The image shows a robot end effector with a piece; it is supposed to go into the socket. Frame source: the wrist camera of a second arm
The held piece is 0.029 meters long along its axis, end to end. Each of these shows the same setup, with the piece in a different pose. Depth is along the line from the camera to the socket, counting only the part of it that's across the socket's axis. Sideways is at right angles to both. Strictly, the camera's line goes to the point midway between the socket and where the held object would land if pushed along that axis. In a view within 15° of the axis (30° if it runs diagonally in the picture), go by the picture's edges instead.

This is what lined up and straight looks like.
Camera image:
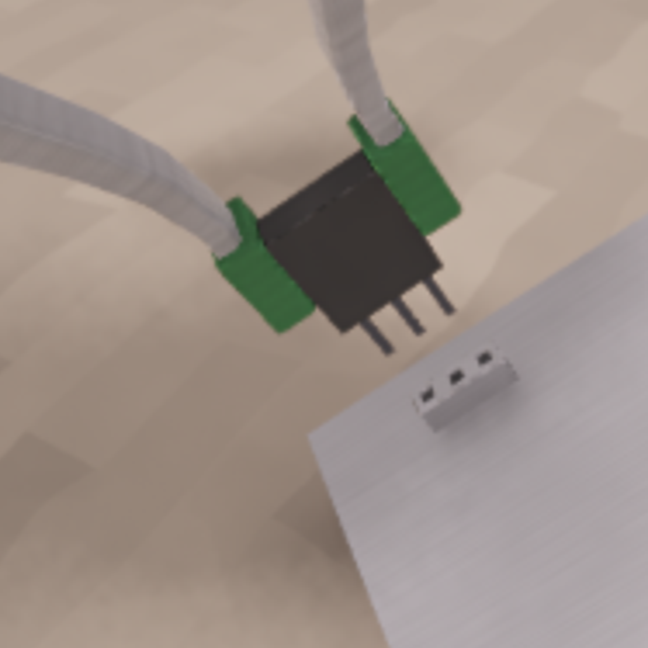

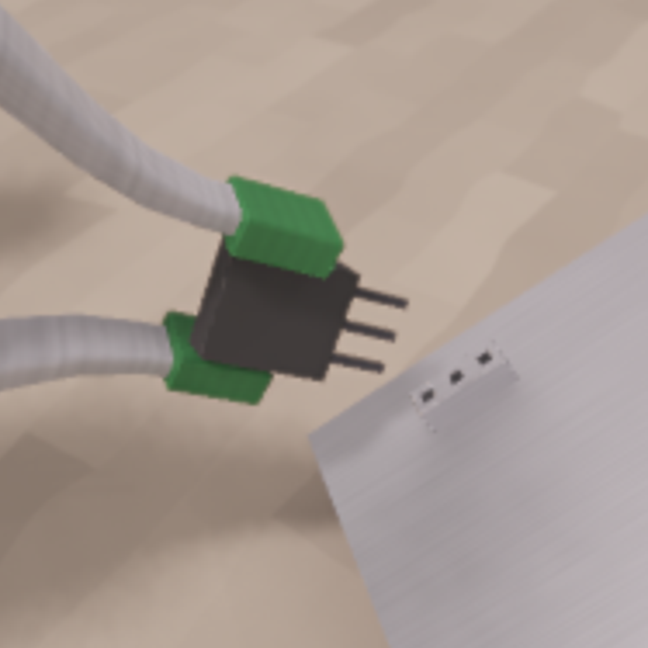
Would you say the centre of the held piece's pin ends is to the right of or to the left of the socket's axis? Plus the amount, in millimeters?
Left, 3.4 mm
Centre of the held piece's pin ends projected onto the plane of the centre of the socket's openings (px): (419, 367)

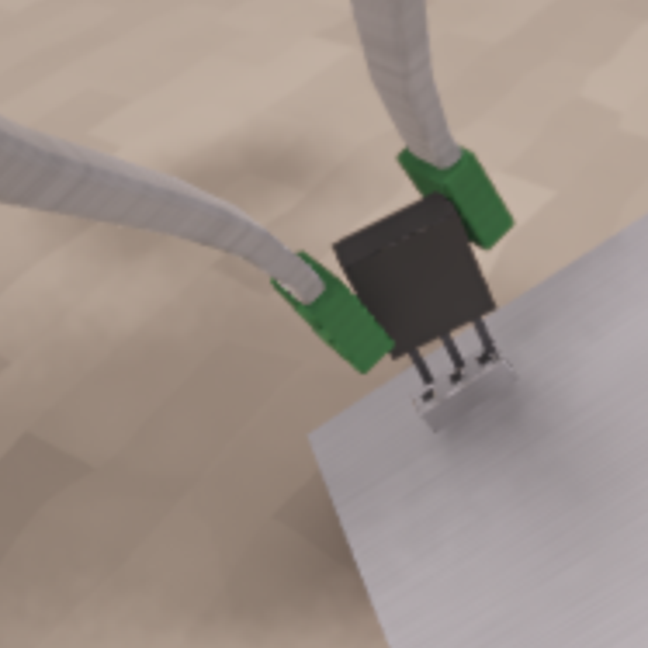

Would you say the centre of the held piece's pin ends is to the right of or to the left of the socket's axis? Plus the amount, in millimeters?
Right, 1.4 mm
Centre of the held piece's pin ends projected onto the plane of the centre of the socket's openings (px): (462, 369)

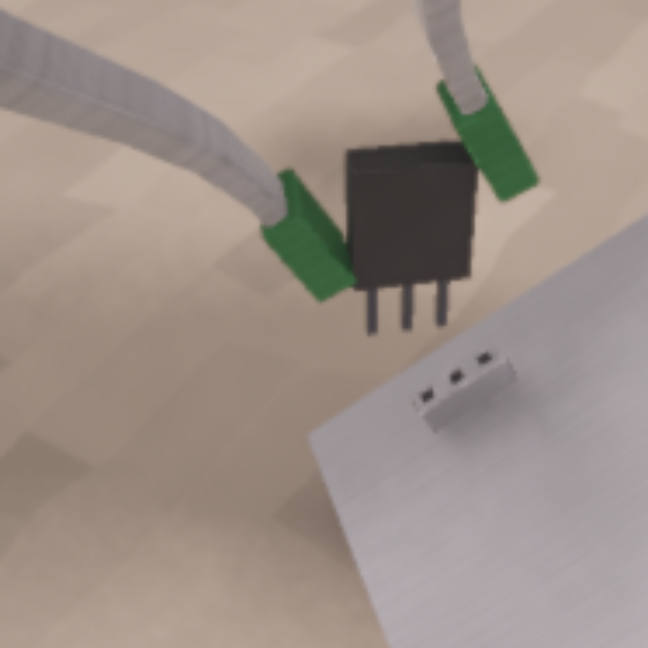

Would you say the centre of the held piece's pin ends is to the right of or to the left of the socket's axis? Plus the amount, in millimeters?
Left, 1.2 mm
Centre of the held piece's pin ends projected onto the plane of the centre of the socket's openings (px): (434, 363)

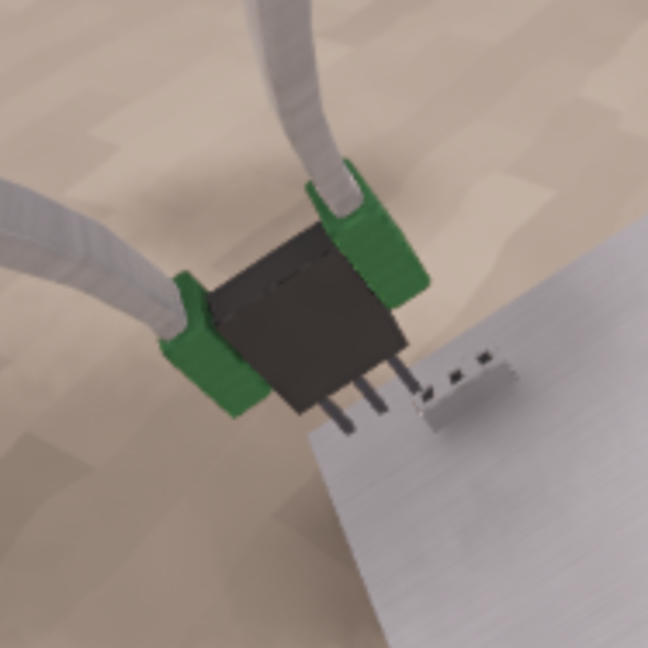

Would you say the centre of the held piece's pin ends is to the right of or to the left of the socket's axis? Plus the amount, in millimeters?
Left, 10.7 mm
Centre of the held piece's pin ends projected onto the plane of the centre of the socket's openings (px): (434, 464)

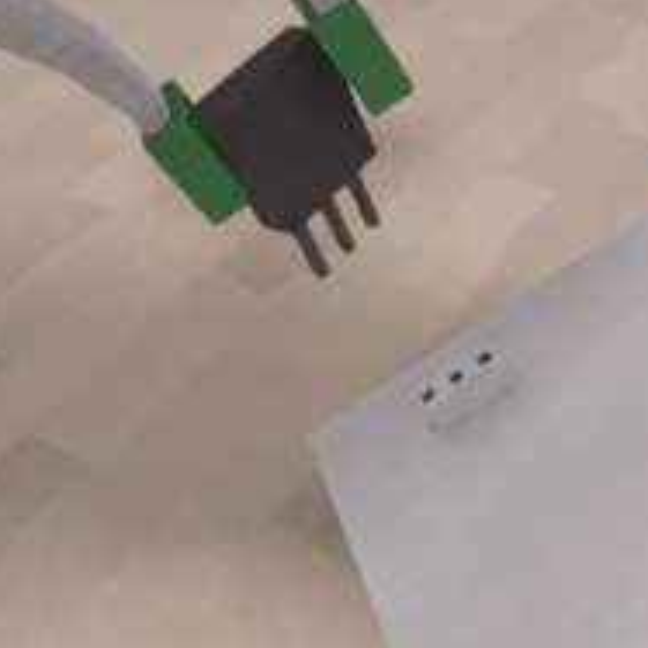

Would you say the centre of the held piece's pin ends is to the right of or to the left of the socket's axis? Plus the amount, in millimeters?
Left, 0.6 mm
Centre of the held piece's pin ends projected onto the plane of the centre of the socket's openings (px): (446, 371)

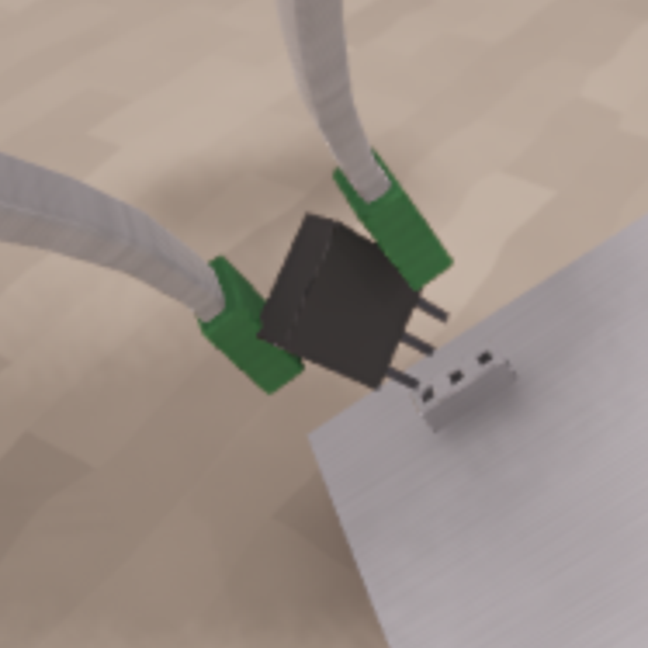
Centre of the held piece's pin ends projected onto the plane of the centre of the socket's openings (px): (462, 392)

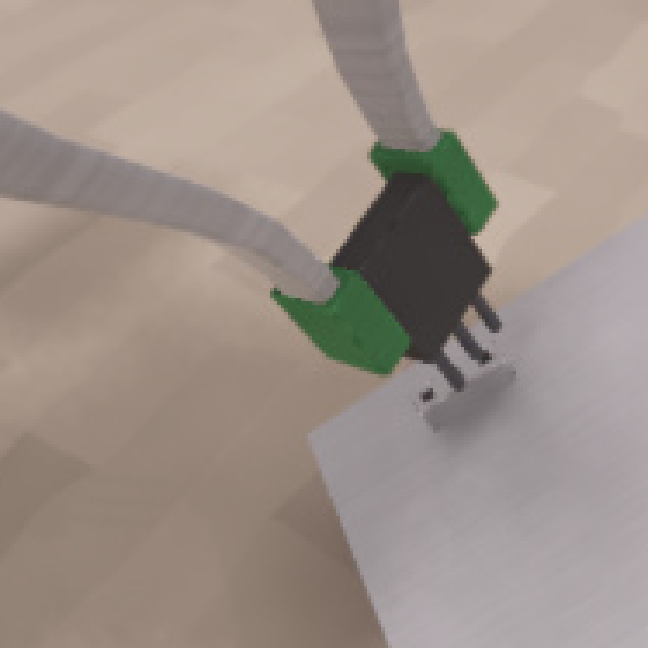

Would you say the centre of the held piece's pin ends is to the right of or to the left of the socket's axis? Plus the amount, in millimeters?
Right, 4.4 mm
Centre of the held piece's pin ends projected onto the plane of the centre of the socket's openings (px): (495, 379)
